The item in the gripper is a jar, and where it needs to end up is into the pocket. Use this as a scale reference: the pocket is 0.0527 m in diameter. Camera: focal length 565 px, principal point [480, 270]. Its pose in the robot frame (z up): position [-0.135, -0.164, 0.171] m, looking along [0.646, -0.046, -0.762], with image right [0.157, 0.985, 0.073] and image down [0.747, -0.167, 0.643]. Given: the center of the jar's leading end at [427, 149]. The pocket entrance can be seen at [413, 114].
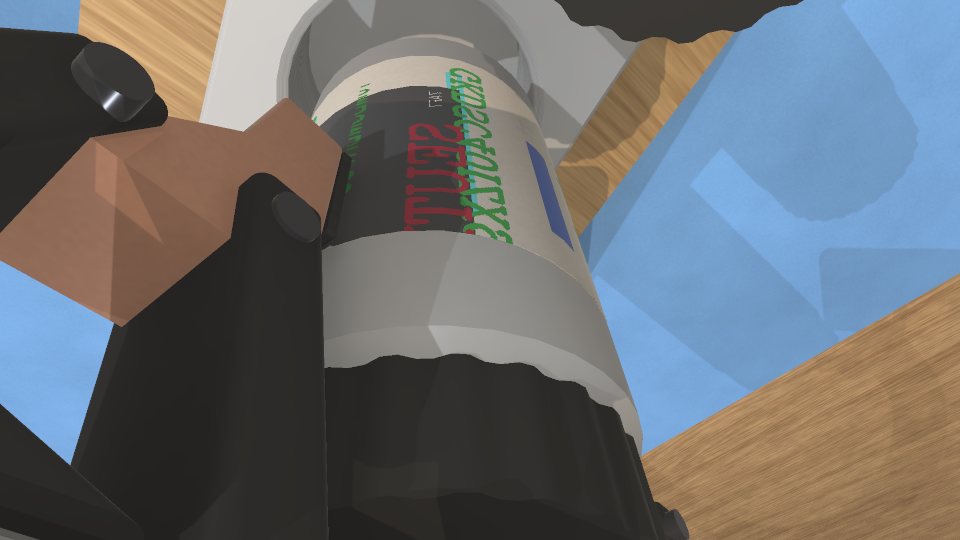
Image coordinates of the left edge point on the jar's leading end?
[322, 145]
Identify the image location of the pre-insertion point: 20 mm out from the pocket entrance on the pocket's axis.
[411, 160]
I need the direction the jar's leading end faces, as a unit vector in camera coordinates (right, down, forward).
[-0.07, -0.64, 0.76]
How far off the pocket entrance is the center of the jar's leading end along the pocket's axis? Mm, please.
8.4 mm
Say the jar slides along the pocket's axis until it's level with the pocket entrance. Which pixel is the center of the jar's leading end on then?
[427, 131]
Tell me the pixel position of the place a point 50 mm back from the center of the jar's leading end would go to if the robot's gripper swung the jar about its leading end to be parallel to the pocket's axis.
[427, 319]
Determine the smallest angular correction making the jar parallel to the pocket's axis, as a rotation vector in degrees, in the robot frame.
[0, 0, 0]
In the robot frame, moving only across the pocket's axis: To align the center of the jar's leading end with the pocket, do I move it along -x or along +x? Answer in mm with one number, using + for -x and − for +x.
+4.4
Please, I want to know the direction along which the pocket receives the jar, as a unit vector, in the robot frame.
[0.00, 0.00, -1.00]
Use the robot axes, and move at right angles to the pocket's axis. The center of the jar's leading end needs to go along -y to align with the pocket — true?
Yes
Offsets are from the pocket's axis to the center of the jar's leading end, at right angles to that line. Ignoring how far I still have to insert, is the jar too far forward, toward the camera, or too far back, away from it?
It's too far back.
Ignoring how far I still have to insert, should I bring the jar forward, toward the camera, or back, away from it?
I should bring it forward.
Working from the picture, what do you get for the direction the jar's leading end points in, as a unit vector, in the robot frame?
[0.00, 0.00, -1.00]
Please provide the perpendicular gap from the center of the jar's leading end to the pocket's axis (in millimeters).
4.8 mm
